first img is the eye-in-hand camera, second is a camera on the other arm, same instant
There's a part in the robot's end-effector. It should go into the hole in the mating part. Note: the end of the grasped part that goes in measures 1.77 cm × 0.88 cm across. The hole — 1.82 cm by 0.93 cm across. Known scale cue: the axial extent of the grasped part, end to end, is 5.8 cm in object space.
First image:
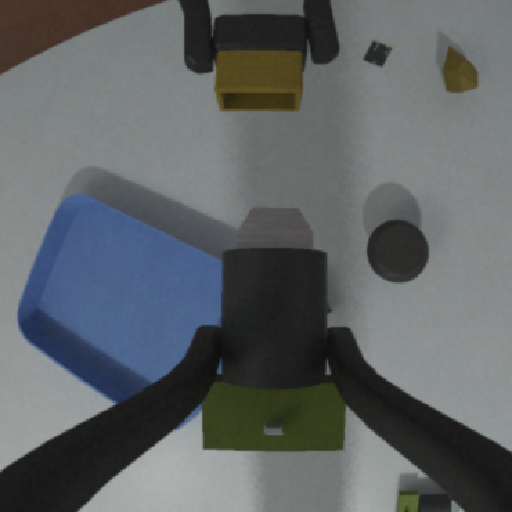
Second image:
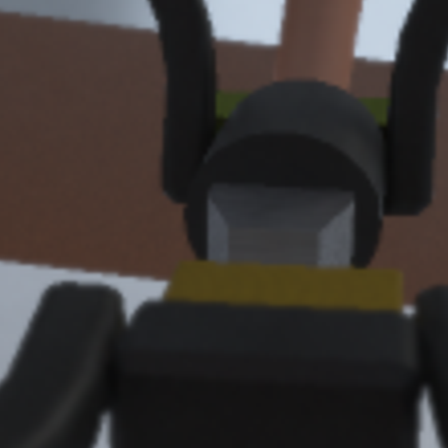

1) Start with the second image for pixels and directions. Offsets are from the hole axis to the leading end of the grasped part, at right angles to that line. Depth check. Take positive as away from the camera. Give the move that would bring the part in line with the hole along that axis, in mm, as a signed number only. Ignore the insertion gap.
-4.2
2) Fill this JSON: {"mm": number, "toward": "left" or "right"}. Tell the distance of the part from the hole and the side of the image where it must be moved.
{"mm": 3.5, "toward": "right"}
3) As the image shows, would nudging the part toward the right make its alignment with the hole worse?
No
